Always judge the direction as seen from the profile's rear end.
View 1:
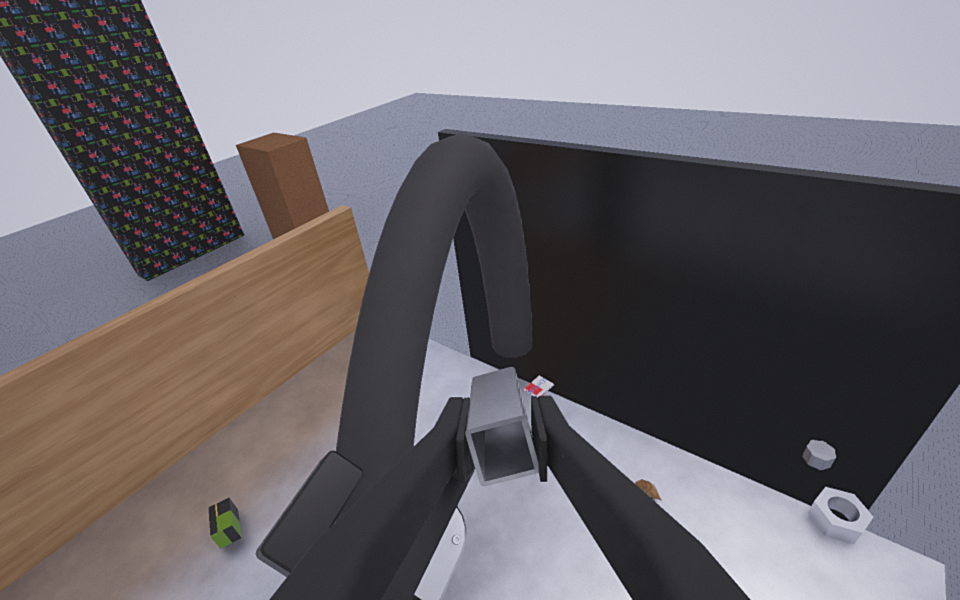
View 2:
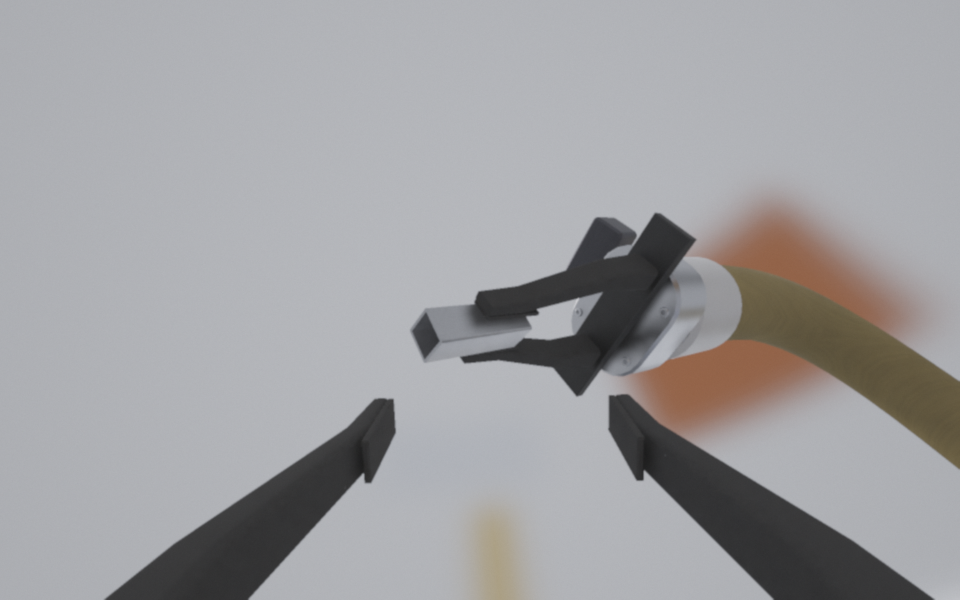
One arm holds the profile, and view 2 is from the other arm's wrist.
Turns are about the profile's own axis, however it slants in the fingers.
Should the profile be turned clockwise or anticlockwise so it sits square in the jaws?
Clockwise

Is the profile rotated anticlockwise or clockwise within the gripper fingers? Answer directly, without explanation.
Anticlockwise
